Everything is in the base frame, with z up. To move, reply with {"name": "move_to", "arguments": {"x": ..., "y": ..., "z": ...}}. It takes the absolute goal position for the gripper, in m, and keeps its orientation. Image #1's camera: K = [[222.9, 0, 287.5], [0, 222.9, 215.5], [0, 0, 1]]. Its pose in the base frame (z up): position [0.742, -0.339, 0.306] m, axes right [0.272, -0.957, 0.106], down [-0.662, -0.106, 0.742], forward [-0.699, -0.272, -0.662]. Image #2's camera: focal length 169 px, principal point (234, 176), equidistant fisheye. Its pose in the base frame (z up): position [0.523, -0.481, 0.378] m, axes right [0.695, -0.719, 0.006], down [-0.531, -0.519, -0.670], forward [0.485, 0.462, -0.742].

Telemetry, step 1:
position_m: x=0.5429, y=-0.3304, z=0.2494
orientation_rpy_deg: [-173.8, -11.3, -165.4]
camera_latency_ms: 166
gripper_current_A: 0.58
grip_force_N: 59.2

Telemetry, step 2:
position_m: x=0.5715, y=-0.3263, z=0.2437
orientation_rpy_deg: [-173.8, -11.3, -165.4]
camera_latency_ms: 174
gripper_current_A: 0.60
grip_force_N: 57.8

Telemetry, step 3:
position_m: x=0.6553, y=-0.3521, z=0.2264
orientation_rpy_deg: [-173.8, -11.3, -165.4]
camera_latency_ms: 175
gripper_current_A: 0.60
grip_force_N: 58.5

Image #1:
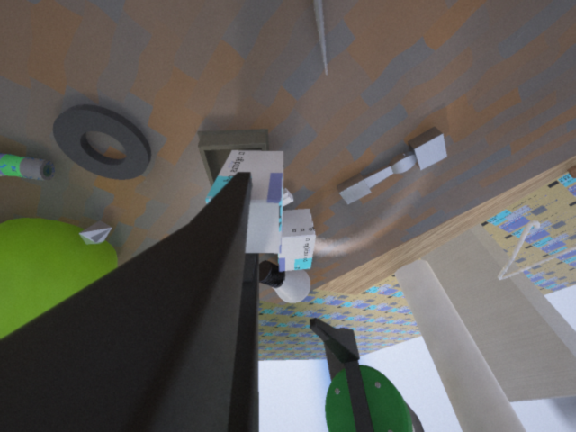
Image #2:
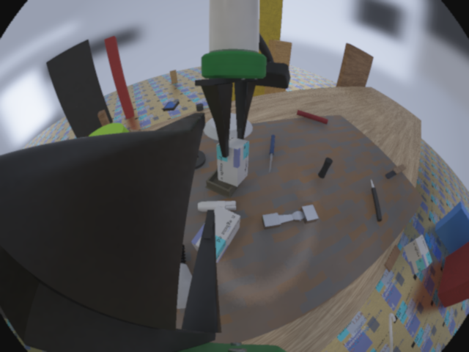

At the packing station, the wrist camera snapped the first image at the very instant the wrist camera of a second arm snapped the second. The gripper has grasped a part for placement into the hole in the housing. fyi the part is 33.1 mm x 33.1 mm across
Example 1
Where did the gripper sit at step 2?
x=0.5715, y=-0.3263, z=0.2437

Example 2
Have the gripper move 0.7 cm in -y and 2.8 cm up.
{"name": "move_to", "arguments": {"x": 0.6553, "y": -0.3591, "z": 0.2544}}
